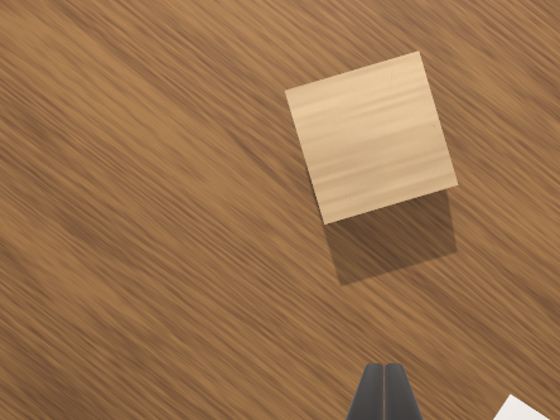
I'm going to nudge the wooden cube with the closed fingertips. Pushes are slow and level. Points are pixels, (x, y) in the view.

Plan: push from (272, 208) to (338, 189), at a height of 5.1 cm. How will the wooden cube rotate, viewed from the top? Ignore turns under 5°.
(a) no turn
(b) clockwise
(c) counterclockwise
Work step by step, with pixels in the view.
In the view, it goes mostly right.
The center of mass is at (373, 134).
The push's line passes below the center of mass.
Pushing right, below the center of mass, turns it counterclockwise.
Answer: c
